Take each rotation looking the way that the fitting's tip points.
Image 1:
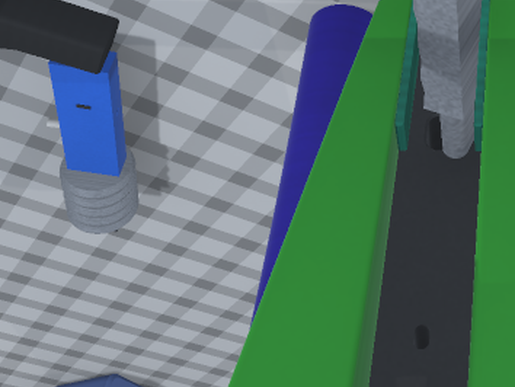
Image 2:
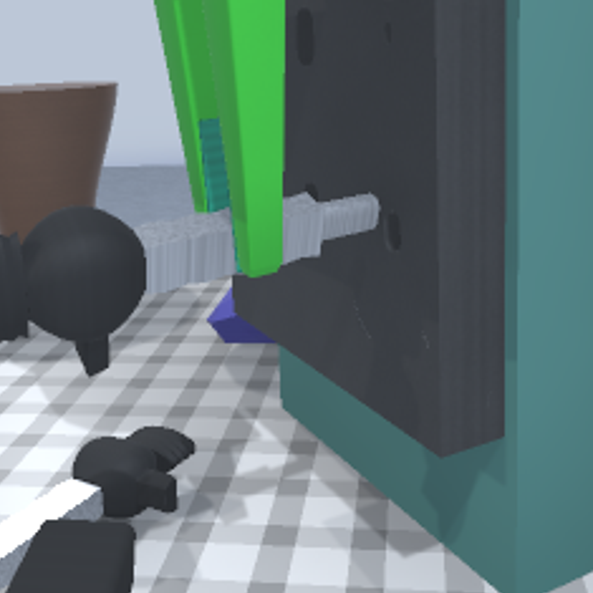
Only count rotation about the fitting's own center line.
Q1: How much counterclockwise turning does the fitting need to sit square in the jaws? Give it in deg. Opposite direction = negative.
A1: 20

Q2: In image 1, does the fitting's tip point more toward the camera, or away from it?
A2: Away
